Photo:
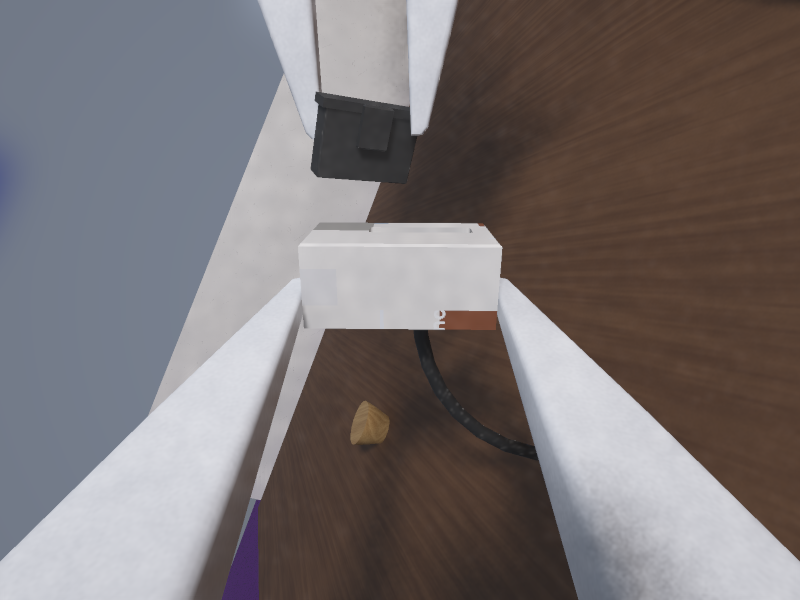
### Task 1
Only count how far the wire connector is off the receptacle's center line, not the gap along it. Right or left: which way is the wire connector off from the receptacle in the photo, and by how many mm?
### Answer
Left, 14.7 mm
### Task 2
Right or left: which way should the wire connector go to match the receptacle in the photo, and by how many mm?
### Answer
Right, 14.7 mm
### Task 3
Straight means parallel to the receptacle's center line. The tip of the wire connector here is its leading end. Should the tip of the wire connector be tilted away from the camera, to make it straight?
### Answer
No
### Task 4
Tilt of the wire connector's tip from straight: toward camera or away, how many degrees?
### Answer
Away, 10°
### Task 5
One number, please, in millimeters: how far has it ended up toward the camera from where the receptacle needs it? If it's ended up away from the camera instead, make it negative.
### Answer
-8.5 mm
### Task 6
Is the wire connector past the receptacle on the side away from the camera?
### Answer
Yes
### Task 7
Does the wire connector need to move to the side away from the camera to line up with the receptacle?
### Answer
No
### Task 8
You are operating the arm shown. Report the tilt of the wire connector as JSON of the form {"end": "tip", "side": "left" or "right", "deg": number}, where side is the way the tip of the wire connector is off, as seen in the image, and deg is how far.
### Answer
{"end": "tip", "side": "left", "deg": 12}
